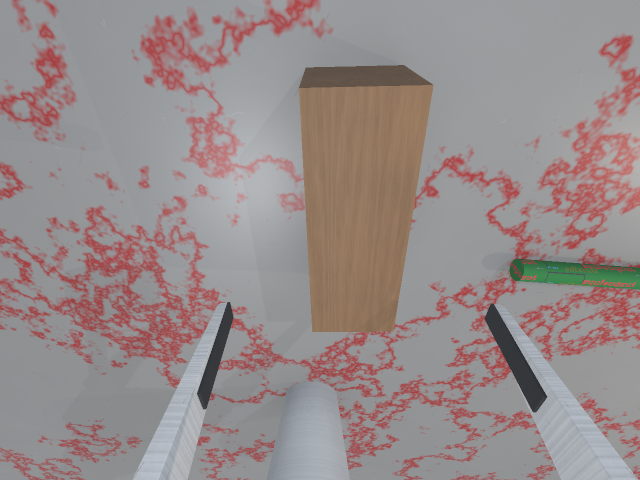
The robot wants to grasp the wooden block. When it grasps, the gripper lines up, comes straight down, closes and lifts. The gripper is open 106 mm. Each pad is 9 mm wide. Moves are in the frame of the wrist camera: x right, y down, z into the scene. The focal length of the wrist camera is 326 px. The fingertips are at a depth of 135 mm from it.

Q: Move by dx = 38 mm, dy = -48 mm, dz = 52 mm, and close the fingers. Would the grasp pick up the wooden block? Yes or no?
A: No

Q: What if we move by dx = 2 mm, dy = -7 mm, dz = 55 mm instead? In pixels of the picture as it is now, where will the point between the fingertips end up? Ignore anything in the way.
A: (350, 277)

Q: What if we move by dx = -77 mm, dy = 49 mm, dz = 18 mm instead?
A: (190, 407)
